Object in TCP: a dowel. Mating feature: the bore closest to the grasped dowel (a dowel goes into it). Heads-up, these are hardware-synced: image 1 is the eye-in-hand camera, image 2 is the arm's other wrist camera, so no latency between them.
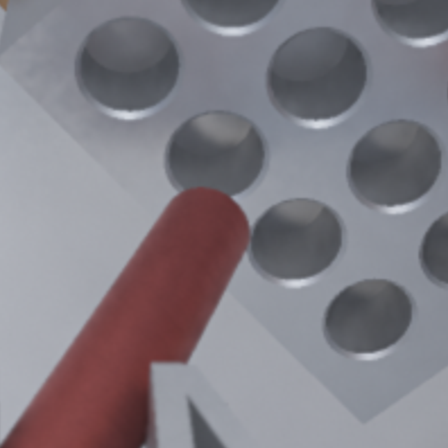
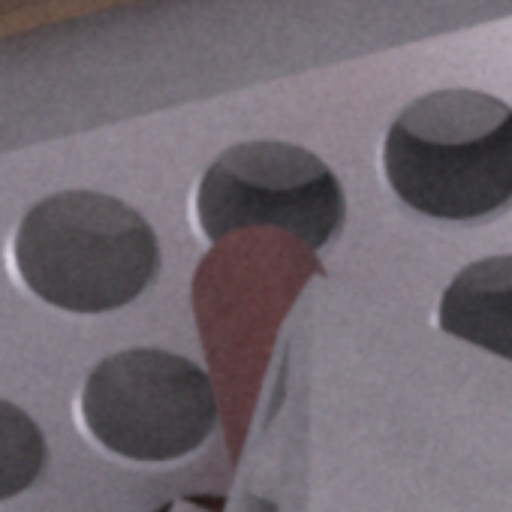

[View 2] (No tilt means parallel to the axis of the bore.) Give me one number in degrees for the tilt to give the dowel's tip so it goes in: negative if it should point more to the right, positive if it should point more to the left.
-8°
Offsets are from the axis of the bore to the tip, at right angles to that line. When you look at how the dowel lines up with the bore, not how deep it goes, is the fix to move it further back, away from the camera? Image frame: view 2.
Yes
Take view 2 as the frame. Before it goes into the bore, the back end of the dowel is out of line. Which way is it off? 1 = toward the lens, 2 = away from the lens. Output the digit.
1
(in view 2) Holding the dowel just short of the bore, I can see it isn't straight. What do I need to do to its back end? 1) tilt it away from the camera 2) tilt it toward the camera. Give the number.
1
